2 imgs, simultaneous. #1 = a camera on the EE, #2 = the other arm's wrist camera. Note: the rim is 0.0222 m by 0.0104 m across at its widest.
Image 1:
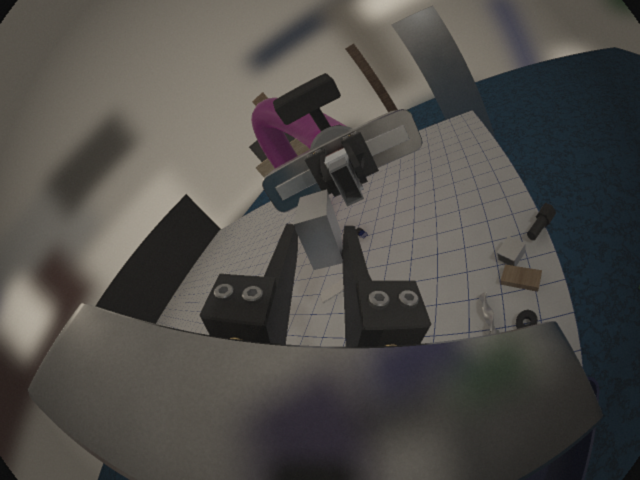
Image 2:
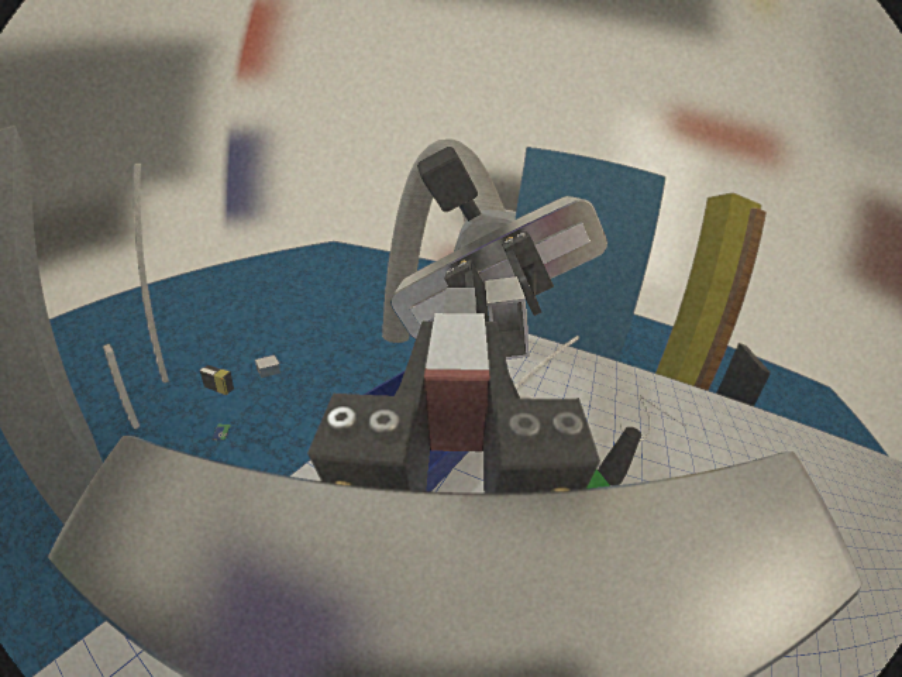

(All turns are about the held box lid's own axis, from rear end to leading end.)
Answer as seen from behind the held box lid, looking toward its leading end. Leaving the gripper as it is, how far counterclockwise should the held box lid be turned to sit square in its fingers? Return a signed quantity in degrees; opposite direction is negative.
-20
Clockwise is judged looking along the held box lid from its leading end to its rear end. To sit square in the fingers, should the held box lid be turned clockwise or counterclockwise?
counterclockwise
